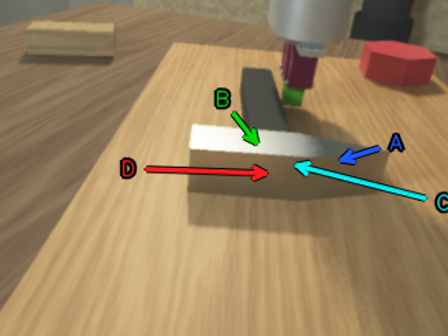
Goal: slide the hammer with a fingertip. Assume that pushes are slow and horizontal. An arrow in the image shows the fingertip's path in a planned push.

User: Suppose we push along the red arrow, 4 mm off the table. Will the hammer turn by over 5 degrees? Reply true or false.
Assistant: false
